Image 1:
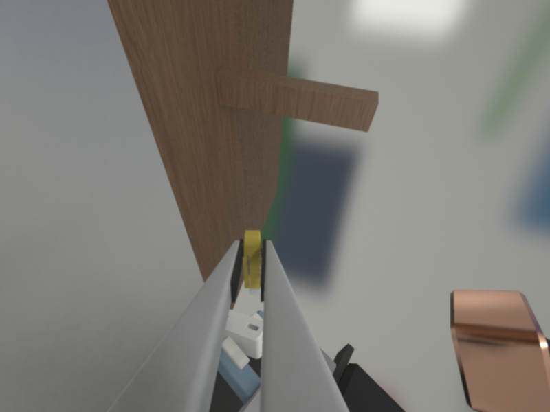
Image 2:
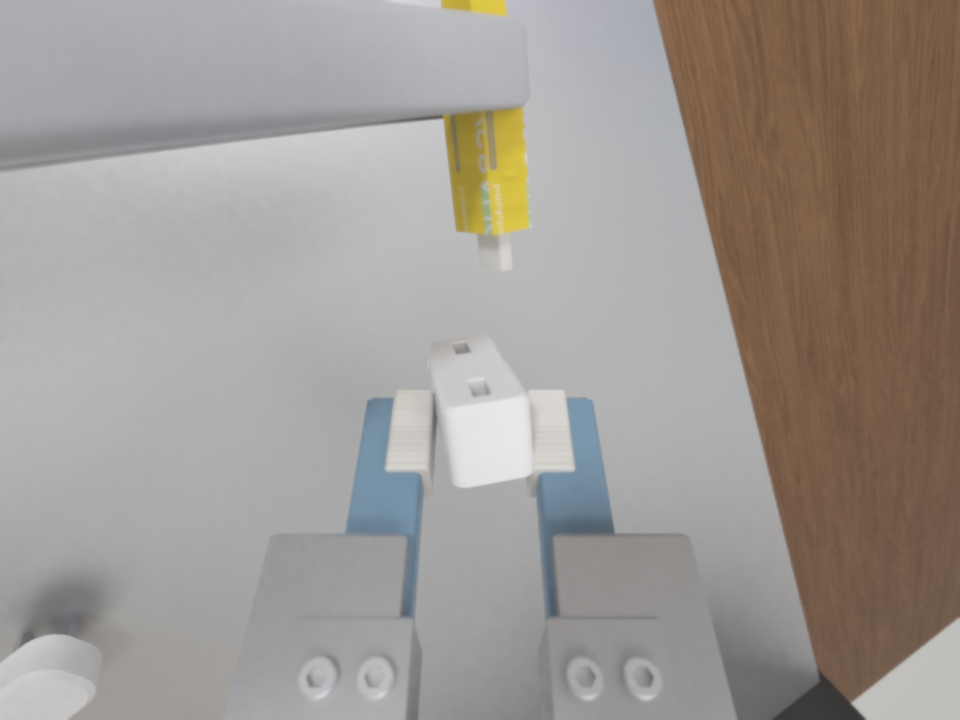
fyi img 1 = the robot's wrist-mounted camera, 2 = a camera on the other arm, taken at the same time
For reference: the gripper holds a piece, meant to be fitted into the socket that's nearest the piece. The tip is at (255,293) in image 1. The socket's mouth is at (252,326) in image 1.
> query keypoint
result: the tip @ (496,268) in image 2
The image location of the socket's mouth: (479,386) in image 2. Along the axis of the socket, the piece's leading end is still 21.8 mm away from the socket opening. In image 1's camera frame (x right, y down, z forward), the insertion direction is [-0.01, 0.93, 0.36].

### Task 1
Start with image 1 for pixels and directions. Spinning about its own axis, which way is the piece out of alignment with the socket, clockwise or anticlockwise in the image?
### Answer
It's out anticlockwise.
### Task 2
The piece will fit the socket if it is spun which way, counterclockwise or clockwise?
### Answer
clockwise
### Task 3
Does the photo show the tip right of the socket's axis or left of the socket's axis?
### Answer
right
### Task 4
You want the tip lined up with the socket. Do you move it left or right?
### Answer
left
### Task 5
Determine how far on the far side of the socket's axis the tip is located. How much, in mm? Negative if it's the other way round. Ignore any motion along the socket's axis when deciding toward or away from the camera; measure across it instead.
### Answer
+4.8
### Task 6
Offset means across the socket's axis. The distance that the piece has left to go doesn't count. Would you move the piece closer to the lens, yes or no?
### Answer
Yes
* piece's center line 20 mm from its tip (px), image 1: (253,265)
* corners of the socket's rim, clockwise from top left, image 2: (467,380), (484,377), (491,393), (473,396)
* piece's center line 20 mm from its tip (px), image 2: (485,147)
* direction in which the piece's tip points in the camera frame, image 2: [0.10, 0.93, 0.35]
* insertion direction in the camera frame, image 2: [0.09, 0.92, 0.37]
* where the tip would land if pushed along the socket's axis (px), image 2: (505,381)
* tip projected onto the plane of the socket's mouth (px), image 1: (255,320)
